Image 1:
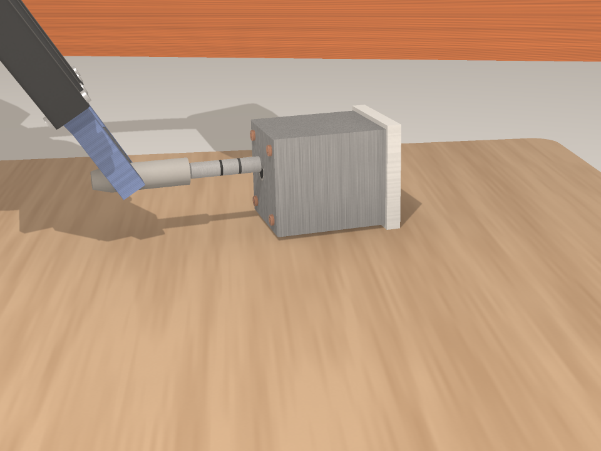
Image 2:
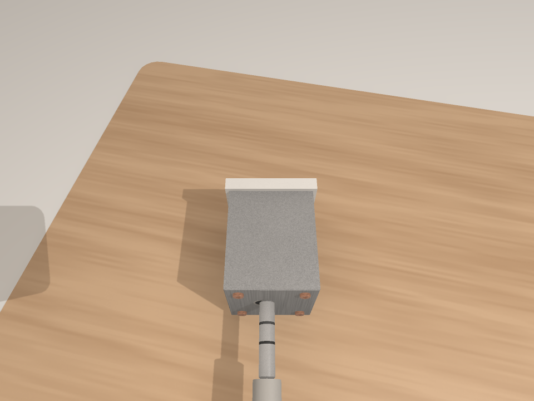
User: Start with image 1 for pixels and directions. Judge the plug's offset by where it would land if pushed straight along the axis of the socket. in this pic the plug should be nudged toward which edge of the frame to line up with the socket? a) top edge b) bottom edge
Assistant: b
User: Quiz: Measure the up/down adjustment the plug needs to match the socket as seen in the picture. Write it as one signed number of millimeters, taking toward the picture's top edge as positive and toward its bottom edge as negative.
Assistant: -3 mm
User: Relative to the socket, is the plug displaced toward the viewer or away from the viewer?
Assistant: Toward the viewer
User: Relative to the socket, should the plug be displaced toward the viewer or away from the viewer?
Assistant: Away from the viewer
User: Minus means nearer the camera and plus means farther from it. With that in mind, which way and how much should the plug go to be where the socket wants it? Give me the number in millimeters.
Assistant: +2 mm
